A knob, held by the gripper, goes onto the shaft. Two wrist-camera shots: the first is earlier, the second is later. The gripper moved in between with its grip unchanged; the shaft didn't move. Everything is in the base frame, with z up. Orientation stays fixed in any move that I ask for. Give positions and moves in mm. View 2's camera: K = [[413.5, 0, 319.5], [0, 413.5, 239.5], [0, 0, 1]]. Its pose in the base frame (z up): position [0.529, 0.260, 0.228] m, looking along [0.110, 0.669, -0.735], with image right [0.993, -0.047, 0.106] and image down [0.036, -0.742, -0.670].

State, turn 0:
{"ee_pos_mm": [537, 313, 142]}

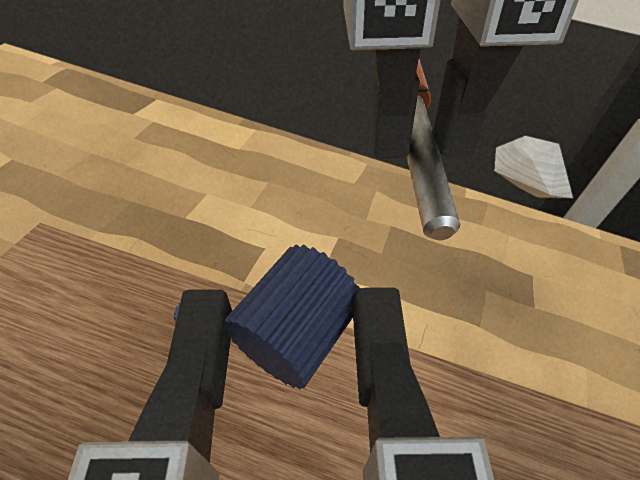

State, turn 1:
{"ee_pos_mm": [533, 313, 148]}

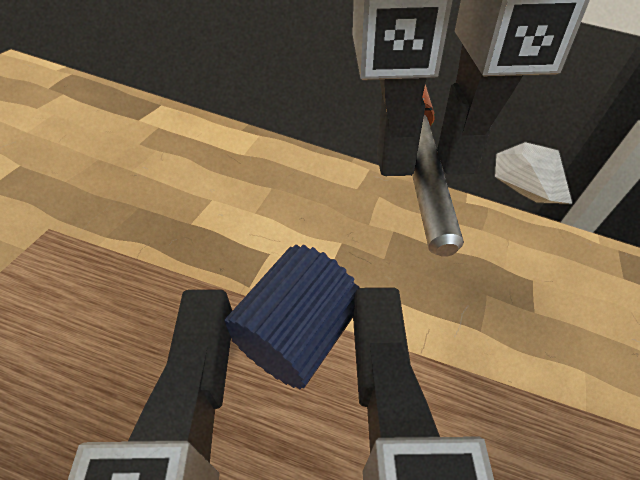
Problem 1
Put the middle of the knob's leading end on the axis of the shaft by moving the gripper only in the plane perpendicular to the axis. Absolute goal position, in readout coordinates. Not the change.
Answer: [564, 312, 153]
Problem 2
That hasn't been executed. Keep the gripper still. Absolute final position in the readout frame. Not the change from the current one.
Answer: [533, 313, 148]
